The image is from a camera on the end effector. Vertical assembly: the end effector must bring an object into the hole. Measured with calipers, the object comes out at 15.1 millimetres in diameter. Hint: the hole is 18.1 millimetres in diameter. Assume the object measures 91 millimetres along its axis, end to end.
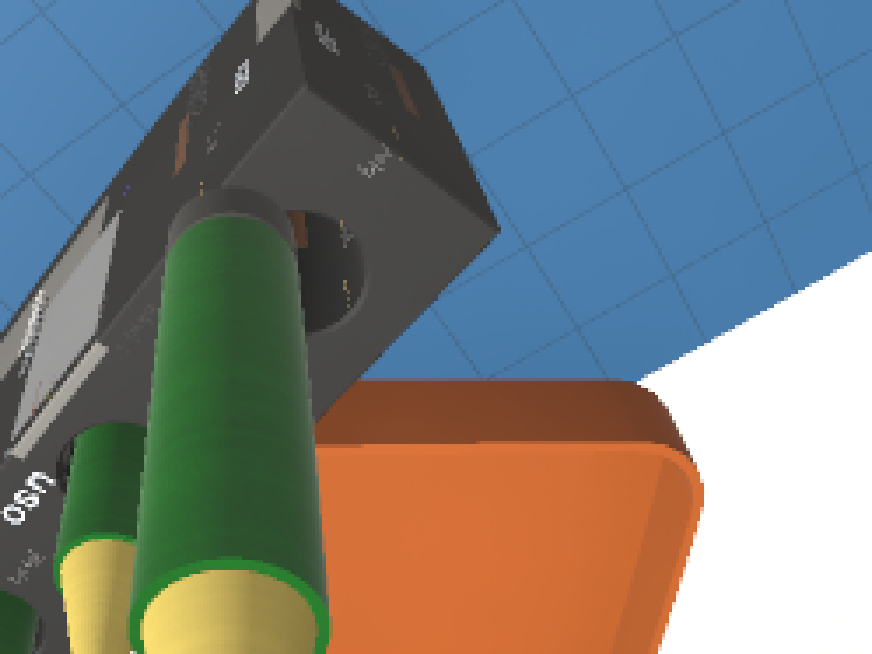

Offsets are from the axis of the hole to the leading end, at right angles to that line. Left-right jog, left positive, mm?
-7.7 mm
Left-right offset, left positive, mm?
7.7 mm
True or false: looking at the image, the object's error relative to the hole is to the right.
False
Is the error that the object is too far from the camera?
No
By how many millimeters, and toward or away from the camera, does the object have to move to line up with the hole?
8.9 mm away from the camera.
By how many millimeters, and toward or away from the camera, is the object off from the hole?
8.9 mm toward the camera.
